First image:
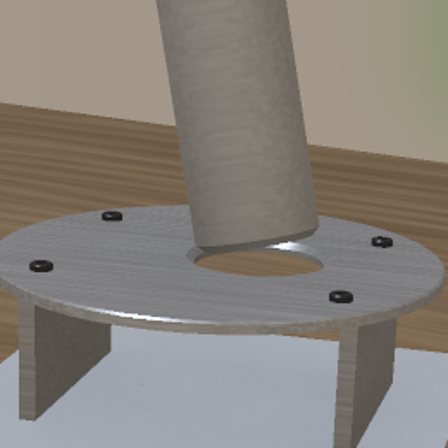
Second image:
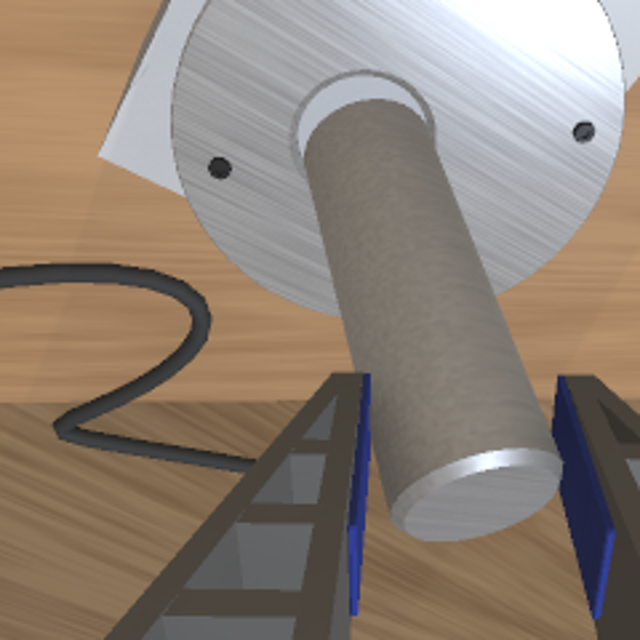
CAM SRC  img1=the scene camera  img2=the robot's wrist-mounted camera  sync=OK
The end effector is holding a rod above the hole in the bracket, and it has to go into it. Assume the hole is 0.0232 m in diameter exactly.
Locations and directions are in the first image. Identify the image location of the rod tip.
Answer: [258, 243]
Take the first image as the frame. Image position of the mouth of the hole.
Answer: [259, 257]
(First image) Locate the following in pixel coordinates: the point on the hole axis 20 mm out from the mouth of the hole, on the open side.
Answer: [263, 145]
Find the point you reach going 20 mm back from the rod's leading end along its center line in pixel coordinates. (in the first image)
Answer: [241, 130]
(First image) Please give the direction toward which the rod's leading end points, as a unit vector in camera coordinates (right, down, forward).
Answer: [0.16, 0.97, 0.20]
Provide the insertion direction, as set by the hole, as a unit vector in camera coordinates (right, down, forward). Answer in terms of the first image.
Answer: [-0.03, 0.93, 0.36]
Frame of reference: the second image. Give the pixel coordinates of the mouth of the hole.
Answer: [363, 141]
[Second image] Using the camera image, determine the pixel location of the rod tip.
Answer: [366, 148]
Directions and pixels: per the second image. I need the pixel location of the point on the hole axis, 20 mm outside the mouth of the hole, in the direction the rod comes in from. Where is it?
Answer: [373, 199]
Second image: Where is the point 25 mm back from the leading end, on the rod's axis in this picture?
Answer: [399, 250]
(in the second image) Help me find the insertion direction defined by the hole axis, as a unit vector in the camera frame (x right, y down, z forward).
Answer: [-0.11, -0.63, 0.77]
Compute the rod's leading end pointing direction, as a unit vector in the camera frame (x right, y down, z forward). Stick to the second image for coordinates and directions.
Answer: [-0.23, -0.77, 0.60]
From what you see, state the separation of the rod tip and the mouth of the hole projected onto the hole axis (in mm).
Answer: 2.6
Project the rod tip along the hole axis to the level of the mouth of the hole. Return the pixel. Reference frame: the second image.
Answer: [365, 141]
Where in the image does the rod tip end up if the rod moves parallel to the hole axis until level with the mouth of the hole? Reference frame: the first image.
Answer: [257, 257]
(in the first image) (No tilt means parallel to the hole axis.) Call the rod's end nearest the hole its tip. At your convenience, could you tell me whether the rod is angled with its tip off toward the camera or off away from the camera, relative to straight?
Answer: Toward
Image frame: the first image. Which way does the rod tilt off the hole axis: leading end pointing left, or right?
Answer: Right
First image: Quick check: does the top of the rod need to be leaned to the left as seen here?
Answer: No.
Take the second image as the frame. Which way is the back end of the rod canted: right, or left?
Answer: It's canted right.
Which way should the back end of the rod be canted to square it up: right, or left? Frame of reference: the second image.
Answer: It should be canted left.
